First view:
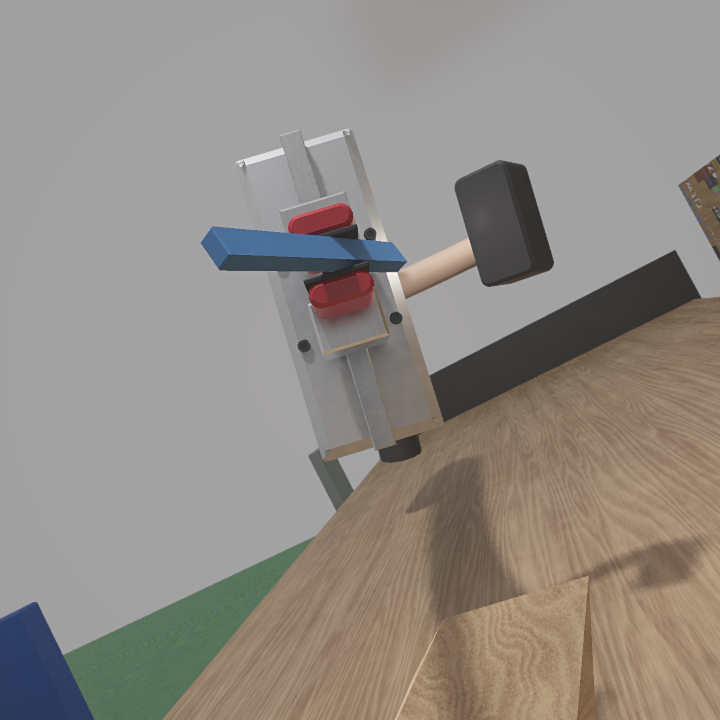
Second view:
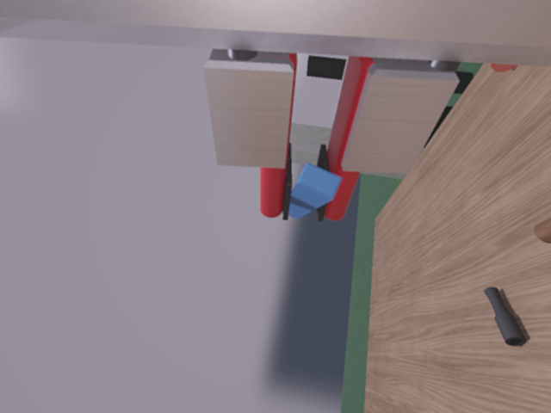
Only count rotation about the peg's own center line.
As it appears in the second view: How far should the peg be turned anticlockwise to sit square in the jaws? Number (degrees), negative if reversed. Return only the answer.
22
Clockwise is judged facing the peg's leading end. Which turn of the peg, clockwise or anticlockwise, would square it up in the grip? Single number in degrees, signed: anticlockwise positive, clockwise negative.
-22
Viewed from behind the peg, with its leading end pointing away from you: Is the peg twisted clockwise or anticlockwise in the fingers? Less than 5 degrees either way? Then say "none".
clockwise
